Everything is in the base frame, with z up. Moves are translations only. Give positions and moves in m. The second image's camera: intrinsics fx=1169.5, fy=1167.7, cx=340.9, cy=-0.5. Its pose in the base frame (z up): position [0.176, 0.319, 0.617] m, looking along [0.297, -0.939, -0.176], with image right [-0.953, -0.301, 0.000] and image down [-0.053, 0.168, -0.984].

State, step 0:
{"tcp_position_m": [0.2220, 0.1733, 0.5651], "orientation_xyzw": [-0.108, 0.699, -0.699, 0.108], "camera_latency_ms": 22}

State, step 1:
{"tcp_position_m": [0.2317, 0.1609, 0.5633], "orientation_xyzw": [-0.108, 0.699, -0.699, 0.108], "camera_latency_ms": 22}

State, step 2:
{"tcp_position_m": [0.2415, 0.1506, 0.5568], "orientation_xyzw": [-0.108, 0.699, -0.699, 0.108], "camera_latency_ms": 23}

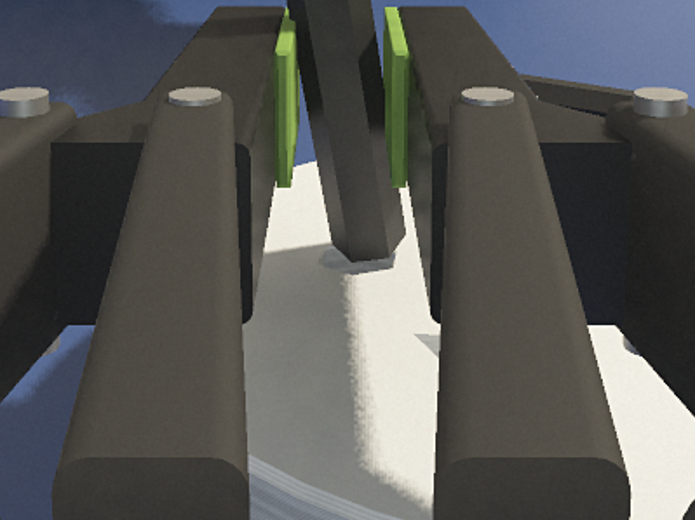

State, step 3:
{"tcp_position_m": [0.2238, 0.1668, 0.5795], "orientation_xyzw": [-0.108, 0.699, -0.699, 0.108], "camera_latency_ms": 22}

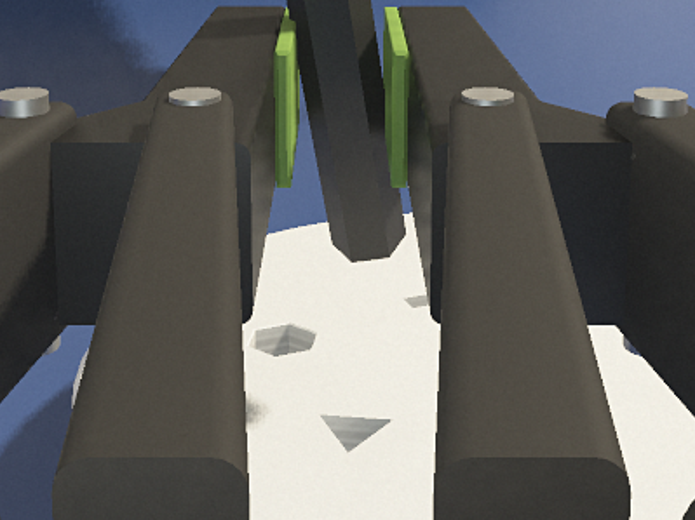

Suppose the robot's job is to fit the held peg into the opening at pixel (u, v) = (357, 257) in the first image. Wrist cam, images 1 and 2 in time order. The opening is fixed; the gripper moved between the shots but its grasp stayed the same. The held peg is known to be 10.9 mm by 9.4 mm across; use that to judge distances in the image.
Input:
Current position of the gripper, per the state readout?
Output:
[0.2238, 0.1668, 0.5795]
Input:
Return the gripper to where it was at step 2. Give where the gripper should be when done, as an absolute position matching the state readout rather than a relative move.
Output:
[0.2415, 0.1506, 0.5568]
